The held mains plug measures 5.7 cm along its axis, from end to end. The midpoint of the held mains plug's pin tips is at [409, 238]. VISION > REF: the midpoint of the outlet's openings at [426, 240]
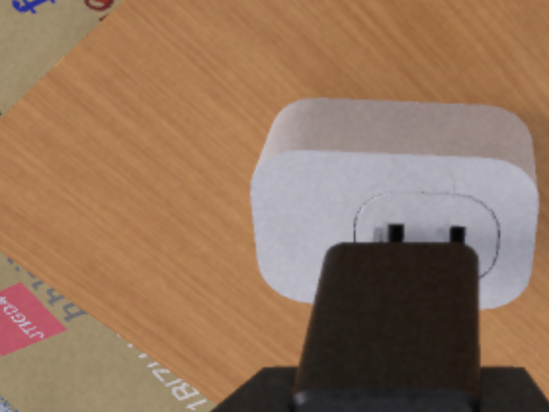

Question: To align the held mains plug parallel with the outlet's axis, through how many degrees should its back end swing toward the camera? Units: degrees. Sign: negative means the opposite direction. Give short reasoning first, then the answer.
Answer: If it were straight, the held mains plug would be seen about 37° from end-on
It's seen about 36° from end-on
Its back end leans 37 - 36 = 1° toward the camera, so its leading end points away from the camera
So: -1
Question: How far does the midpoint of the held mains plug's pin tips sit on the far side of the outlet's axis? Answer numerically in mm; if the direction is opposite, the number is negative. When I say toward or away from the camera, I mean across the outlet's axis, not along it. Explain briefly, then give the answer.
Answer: Leading end at [409, 238], outlet at [426, 240]
Gap along the axis ≈ 0.2 mm
Pushed straight in, it lands at [409, 238]
Its miss has a component of 0.8 px toward the camera
Scale that way ≈ 3.85 px/mm
Offset = 0.8 / 3.85 = 0.2 mm
So: -0.2
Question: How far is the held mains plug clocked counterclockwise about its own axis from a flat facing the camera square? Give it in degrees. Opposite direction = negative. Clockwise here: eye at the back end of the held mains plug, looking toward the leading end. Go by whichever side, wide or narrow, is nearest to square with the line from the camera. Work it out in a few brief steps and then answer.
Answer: Across its leading end, its midline runs from [375, 238] to [443, 238]
Square to the camera, that would run from [375, 235] to [443, 242]
So it's rolled about 7° counterclockwise
So: 7
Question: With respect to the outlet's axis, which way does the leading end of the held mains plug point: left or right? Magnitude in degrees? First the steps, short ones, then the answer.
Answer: Leading end at [409, 238]
30 mm back along its center line: [399, 336]
If it were straight, that would be at [400, 339]
The difference has a component of 0.7 px left
At about 5.61 px/mm, that's 0.7 / 5.61 = 0.1 mm
Its back end leans asin(0.1 / 30) = 0° that way
So: 0 deg
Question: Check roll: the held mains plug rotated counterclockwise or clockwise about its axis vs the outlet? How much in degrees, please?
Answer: 3 deg counterclockwise
